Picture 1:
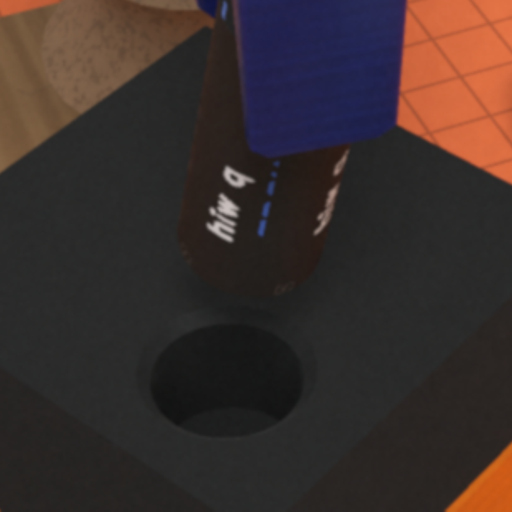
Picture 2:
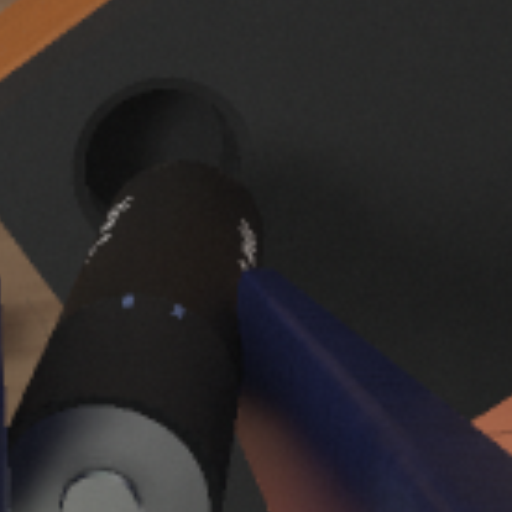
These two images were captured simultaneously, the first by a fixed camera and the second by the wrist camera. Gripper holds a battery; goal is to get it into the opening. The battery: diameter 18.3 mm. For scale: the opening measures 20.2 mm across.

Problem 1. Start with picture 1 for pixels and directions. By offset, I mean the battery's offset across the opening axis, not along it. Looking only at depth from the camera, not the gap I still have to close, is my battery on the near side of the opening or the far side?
It's on the far side.
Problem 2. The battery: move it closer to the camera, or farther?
Closer
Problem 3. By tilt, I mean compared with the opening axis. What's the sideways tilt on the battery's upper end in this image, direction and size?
Right, 8°
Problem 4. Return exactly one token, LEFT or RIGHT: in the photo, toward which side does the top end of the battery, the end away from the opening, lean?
RIGHT
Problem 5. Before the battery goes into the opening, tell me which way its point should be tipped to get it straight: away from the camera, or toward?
Toward
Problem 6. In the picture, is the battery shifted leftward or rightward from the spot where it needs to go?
It's shifted rightward.
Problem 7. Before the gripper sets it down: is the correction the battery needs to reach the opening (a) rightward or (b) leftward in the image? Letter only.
b
